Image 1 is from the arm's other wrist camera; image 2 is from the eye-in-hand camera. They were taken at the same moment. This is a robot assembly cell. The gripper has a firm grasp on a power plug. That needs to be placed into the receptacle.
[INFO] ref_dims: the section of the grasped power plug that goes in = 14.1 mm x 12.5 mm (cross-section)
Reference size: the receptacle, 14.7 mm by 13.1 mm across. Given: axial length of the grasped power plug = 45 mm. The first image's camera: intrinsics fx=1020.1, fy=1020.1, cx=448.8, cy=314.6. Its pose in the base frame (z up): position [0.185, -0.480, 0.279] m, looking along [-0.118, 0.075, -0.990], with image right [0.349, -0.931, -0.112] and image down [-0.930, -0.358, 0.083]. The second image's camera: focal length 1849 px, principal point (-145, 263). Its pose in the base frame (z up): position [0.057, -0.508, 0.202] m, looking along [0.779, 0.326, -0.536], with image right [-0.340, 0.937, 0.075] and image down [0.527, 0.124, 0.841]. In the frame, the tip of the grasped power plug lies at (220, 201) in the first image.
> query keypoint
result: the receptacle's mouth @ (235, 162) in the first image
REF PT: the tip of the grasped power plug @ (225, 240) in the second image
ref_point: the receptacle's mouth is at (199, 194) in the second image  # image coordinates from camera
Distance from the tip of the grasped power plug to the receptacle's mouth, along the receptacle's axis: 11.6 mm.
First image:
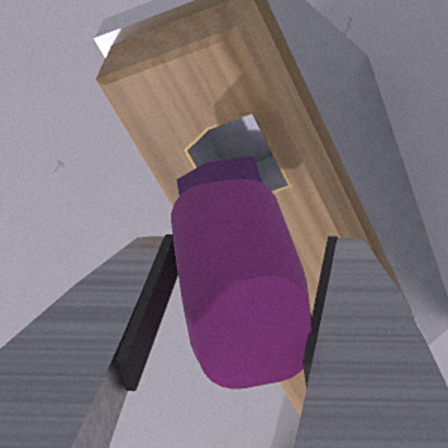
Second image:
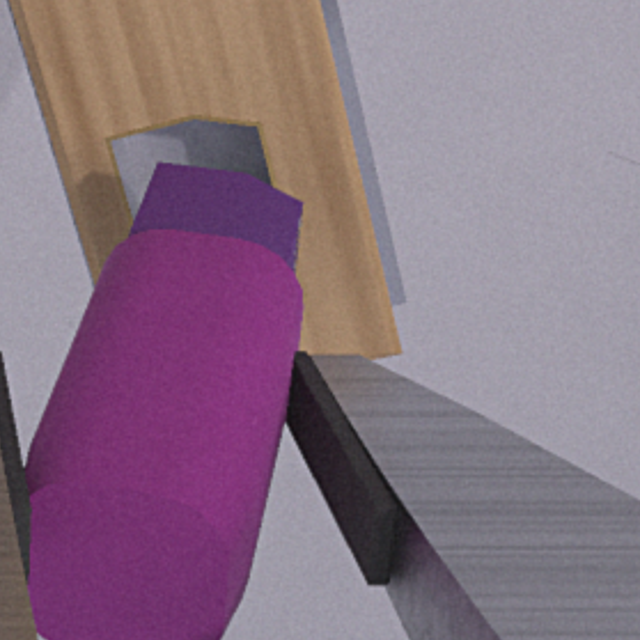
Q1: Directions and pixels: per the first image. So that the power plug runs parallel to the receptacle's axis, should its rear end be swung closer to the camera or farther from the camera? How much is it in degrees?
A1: farther, 10.9°

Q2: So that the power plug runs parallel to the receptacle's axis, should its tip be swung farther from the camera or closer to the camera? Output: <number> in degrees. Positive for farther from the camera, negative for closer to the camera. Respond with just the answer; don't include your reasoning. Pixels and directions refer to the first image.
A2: -10.9

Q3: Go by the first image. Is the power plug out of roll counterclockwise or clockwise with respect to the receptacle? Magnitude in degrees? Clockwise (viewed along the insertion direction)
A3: clockwise, 17.9°

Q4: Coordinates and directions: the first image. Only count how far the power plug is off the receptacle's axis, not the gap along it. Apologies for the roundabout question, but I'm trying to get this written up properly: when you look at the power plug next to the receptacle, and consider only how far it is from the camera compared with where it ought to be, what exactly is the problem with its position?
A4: It's too far from the camera
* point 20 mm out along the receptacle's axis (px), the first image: (225, 224)
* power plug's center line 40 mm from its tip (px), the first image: (249, 315)
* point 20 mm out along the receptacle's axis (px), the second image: (211, 287)
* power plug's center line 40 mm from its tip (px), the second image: (133, 531)
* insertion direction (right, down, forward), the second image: [0.12, -0.42, 0.90]
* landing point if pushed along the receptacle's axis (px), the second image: (217, 189)
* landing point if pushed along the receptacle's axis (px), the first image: (226, 166)
